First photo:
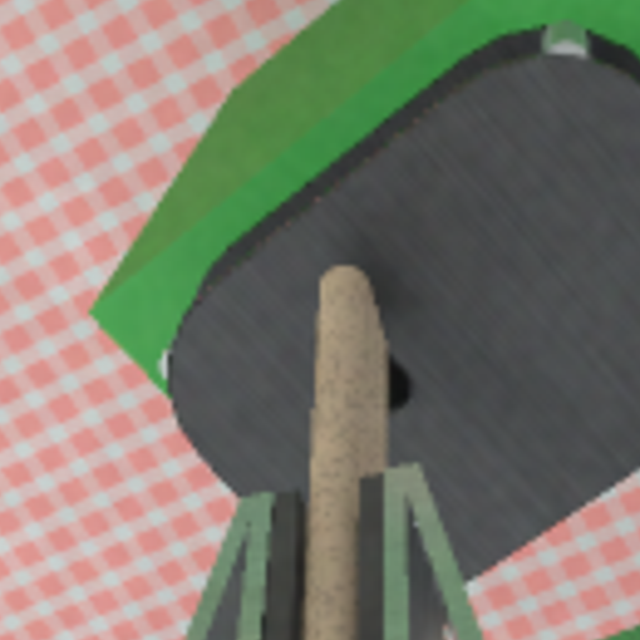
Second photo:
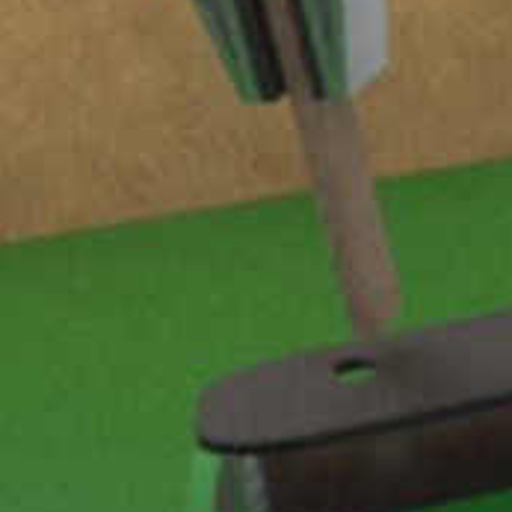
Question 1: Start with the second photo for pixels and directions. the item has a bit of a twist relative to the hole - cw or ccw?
cw

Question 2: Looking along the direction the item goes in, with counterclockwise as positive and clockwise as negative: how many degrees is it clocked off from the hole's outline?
-27°

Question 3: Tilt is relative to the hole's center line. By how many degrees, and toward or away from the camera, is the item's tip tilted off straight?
11 degrees, away from the camera.

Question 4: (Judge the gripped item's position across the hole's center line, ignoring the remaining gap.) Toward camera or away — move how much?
7 mm toward the camera.

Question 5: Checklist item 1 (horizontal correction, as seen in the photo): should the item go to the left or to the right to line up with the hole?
Left

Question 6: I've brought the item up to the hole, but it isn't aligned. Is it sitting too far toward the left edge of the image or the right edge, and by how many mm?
The right edge, 5 mm

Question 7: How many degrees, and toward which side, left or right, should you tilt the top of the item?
2 degrees, right
